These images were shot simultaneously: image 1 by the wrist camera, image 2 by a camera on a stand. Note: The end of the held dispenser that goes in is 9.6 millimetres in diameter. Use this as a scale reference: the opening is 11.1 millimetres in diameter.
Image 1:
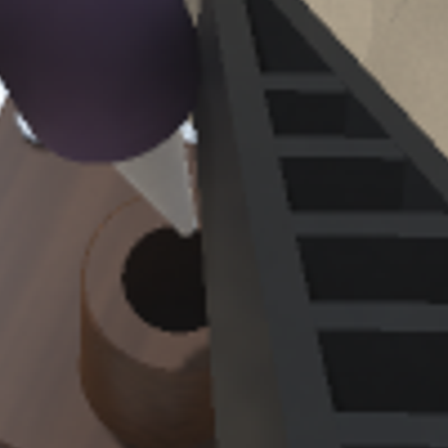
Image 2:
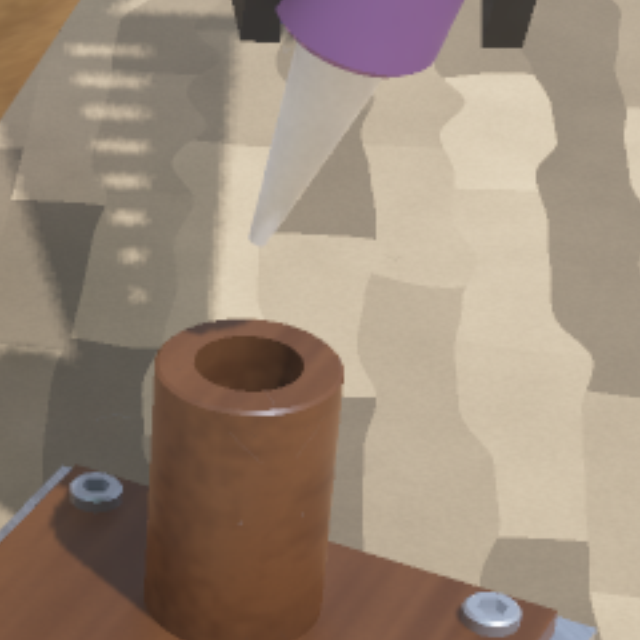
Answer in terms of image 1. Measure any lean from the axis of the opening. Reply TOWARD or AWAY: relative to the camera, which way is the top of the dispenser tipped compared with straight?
AWAY

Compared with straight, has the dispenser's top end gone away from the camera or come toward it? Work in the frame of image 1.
Away

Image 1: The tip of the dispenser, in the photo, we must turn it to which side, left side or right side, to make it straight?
left

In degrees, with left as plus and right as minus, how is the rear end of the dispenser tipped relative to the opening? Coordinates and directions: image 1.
+18°
